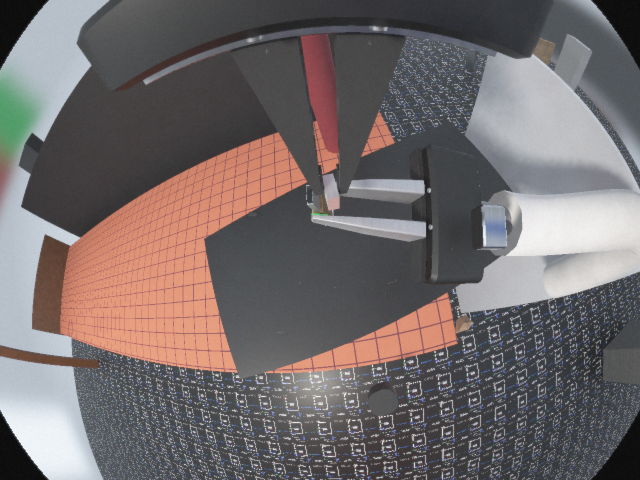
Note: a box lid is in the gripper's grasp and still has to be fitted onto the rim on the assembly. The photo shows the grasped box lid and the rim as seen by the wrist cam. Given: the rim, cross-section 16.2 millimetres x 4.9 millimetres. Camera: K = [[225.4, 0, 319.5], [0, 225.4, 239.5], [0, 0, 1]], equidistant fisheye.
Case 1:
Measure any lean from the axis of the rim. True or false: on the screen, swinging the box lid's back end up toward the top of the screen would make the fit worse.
True

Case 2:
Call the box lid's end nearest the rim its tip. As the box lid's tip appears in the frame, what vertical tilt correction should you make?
Tip tilted up

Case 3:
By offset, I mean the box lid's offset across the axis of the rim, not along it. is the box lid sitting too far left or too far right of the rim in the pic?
too far right

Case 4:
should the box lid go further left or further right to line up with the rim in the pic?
further left

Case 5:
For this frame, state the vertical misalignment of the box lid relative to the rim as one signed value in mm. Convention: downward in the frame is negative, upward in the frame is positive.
-5.3 mm

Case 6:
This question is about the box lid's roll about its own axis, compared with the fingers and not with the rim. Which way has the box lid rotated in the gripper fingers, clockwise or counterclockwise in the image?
Counterclockwise

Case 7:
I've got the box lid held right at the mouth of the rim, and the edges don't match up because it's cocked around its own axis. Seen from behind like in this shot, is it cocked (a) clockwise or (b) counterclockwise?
b

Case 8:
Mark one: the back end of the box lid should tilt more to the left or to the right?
left

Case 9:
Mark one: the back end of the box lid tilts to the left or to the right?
right

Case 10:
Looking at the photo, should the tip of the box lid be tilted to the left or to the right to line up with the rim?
To the right.
